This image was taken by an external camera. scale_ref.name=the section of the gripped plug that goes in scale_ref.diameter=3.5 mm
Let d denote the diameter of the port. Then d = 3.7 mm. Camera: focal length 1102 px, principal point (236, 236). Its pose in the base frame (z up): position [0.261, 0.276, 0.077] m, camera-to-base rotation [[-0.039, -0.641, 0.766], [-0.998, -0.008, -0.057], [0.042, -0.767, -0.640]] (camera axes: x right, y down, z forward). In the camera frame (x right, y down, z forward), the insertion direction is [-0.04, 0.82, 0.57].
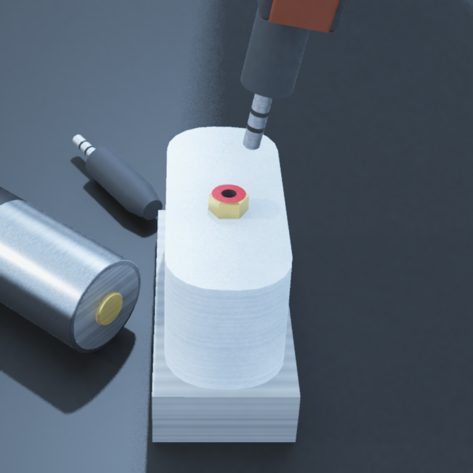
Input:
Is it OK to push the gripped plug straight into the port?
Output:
No. Tilt the gripped plug's tail end 10.1 degrees left, pivoting on its leading end. Shift the gripped plug 4.2 mm left and 29.0 mm away from the camera. Then slide it straight in.

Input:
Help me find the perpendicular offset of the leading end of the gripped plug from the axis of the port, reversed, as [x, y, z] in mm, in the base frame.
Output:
[29.1, 2.2, -2.5]

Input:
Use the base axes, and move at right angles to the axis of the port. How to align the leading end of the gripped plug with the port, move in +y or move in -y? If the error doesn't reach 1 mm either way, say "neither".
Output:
+y

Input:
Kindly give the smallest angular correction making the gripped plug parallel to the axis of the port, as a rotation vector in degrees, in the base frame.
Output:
[-10, 0, 1]

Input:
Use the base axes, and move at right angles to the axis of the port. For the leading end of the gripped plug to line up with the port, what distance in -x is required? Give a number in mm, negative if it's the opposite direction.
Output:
-29.1
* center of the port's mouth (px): (228, 193)
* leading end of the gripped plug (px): (250, 146)
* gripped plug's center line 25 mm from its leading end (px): (280, 32)
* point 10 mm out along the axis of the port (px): (230, 157)
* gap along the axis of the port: 29.8 mm
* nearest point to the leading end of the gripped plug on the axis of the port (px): (233, 79)
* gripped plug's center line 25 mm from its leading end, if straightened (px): (256, 30)
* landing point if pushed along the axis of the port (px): (244, 267)
